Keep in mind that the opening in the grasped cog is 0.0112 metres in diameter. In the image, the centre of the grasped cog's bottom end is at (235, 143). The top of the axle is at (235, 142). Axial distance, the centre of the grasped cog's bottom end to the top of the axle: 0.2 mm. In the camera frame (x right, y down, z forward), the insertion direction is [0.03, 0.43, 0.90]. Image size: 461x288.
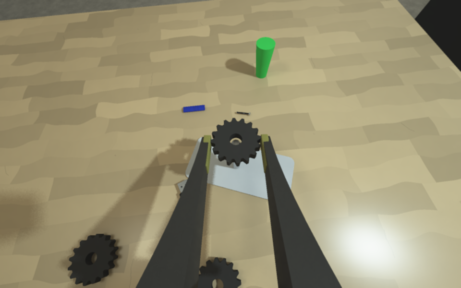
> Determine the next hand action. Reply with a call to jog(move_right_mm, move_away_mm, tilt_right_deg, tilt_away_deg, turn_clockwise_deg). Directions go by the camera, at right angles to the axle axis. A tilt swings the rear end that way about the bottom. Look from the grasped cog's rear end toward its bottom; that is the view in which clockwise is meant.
jog(0.0, 0.7, 0, 0, 0)
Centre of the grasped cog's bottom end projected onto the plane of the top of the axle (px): (235, 143)
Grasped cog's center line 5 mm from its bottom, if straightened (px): (235, 140)
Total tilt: 0°
